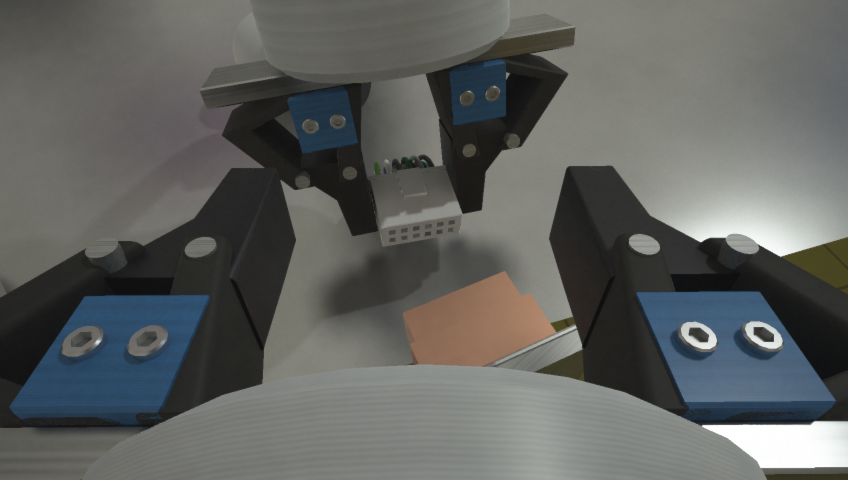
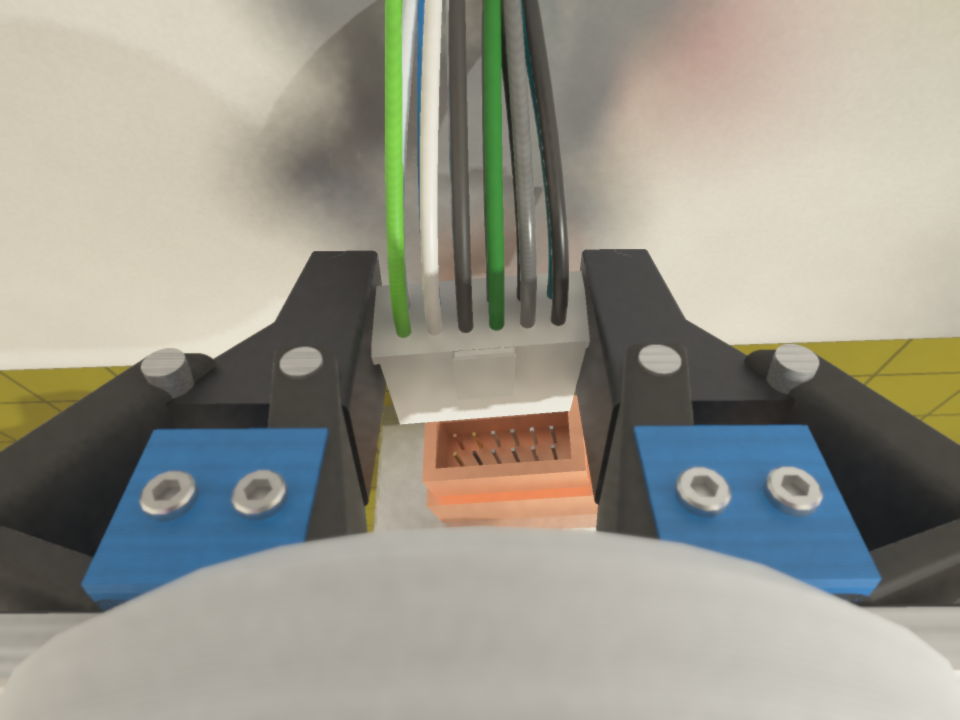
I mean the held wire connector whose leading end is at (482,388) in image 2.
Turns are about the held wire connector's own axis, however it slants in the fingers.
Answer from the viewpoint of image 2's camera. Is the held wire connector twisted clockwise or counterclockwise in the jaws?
Counterclockwise

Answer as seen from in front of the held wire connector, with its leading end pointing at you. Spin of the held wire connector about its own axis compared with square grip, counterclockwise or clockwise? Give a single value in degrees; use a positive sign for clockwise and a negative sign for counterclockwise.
4

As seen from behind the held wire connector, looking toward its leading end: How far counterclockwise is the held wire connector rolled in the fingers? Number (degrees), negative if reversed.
4

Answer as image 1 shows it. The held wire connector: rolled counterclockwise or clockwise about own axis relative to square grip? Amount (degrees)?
Clockwise, 4°
